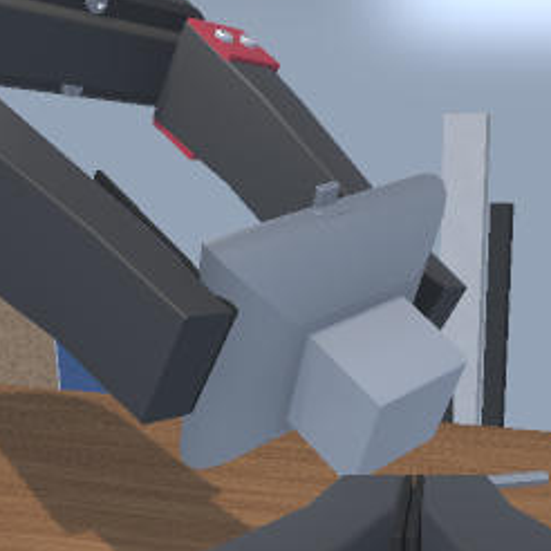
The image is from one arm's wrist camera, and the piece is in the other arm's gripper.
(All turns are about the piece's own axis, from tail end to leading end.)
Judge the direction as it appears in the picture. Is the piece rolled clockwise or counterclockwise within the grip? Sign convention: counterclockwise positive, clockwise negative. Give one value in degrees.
18

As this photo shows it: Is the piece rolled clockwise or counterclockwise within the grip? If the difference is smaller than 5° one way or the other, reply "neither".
Counterclockwise

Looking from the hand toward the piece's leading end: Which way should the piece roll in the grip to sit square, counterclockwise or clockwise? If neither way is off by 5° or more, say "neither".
Counterclockwise

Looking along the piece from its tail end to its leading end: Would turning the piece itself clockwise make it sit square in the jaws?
No

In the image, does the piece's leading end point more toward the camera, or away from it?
Toward
